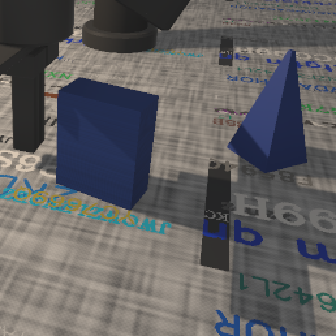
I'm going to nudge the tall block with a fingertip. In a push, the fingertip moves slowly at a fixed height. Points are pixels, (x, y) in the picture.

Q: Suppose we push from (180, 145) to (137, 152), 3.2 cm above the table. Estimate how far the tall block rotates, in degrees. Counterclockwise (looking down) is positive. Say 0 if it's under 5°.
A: -16

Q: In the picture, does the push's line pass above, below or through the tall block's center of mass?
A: Below it

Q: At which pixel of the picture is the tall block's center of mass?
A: (104, 142)
